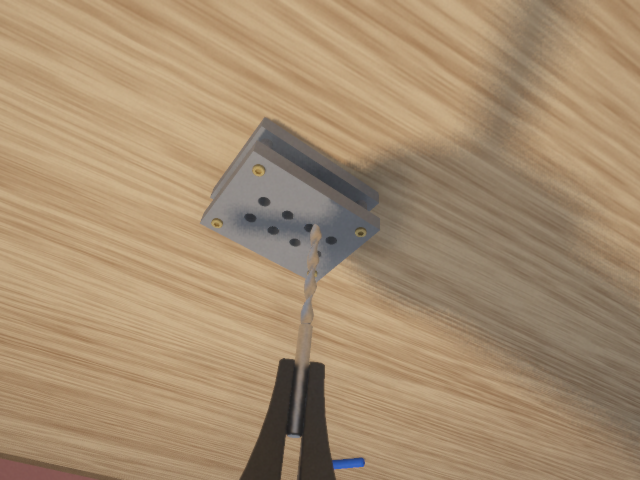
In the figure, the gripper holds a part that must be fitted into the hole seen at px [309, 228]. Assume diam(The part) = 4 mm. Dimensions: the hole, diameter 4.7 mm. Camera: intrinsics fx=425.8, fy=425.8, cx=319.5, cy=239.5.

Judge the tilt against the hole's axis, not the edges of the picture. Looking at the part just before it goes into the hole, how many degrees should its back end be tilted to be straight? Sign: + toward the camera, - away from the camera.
+7°

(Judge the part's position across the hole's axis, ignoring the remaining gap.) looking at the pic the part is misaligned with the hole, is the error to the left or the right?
to the right

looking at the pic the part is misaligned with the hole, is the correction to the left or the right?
to the left

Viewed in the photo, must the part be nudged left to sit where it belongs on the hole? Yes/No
Yes

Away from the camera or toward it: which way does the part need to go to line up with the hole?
away
